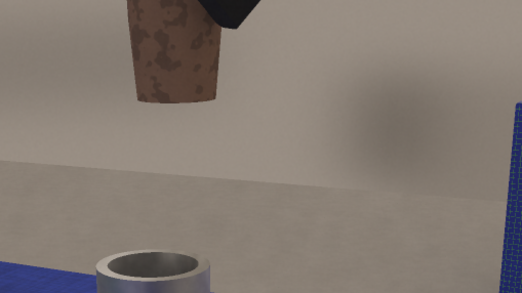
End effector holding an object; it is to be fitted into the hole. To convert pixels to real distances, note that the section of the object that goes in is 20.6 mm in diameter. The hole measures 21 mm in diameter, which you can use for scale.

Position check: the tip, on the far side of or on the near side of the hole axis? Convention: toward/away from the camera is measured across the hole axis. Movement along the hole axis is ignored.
Far side
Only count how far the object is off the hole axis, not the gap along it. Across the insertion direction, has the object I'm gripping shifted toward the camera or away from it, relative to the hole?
It has shifted away from the camera.
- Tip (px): x=176, y=98
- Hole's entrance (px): x=153, y=264
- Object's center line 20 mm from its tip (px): x=175, y=5
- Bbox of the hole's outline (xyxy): [107, 252, 198, 277]
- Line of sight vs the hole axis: 74 degrees
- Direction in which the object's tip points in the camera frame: [0.02, 0.96, 0.29]
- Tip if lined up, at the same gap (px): x=148, y=102
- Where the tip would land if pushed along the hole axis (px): x=179, y=257
